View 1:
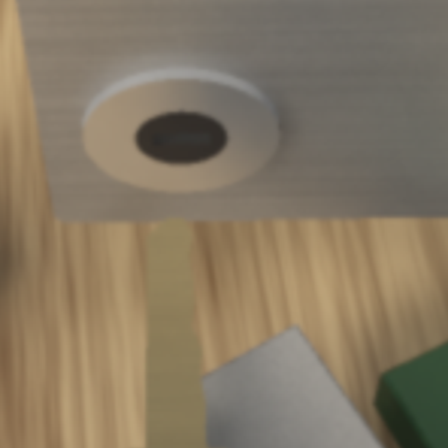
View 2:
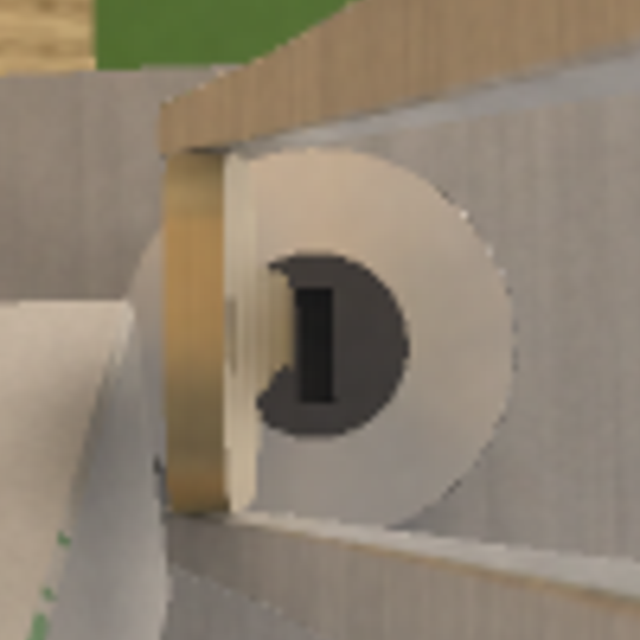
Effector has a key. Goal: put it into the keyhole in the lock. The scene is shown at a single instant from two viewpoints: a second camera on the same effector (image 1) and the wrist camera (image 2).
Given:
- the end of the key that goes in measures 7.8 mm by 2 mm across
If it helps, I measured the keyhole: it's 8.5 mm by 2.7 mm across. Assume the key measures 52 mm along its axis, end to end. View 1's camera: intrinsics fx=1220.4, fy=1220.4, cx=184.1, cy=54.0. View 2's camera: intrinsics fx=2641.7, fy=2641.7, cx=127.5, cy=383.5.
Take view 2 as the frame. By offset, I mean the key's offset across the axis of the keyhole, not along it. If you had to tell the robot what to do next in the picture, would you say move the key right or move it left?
I'd say move it right.
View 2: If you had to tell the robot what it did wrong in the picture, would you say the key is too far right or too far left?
I'd say it's too far left.
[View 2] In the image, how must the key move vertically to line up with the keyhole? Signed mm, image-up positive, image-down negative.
-1 mm
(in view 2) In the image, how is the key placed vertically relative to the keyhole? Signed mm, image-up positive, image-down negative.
+1 mm
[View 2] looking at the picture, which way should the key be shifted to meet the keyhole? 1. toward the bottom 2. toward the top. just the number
1
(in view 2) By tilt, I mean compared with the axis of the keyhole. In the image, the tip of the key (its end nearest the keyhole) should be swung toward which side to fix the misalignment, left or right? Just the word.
right
